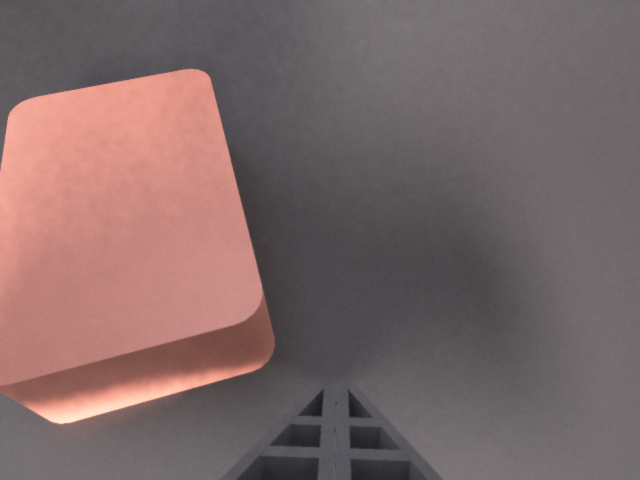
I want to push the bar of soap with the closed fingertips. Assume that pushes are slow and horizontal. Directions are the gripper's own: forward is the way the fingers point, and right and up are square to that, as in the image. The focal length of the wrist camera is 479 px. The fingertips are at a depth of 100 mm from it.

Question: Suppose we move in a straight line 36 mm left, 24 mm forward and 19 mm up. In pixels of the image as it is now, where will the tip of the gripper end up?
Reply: (191, 276)

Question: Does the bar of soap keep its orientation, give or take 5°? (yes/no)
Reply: yes
